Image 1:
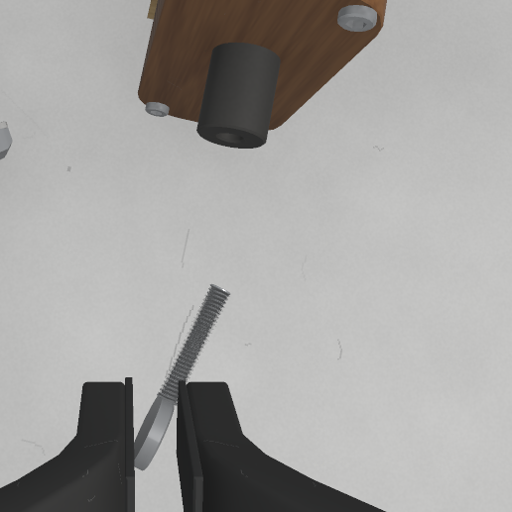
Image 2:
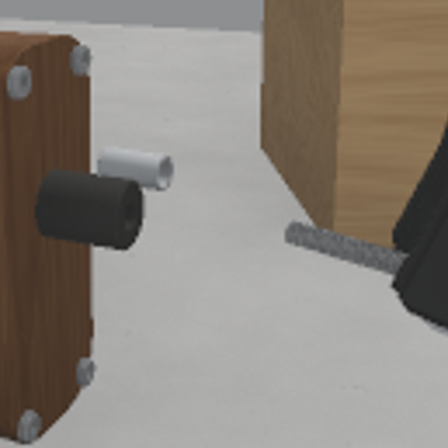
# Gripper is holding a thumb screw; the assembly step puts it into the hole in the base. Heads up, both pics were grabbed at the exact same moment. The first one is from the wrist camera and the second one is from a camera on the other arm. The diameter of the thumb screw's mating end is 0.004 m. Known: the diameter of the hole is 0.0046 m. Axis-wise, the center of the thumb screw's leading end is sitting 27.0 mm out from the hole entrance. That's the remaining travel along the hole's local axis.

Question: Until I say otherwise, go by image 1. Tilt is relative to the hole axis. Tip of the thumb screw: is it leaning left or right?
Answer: Right.

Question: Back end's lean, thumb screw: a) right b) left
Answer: b

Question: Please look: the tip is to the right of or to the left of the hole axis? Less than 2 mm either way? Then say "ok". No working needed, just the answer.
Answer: Right

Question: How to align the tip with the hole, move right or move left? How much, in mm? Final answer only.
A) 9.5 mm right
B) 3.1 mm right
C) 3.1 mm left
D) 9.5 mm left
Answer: C
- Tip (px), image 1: [220, 288]
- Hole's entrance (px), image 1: [230, 138]
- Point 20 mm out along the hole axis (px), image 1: [210, 245]
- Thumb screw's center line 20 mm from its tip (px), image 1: [169, 394]
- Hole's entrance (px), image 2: [131, 215]
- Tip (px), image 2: [290, 231]
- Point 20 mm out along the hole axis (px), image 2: [242, 232]
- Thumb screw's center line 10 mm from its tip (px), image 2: [347, 248]
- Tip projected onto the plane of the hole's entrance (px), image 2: [138, 208]
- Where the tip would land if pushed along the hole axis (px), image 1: [247, 141]

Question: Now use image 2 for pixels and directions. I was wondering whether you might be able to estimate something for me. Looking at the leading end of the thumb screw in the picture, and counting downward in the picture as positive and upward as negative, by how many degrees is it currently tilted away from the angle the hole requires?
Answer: -8°

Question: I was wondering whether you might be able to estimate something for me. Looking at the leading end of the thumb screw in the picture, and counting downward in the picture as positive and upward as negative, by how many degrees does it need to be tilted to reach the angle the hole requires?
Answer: +8°
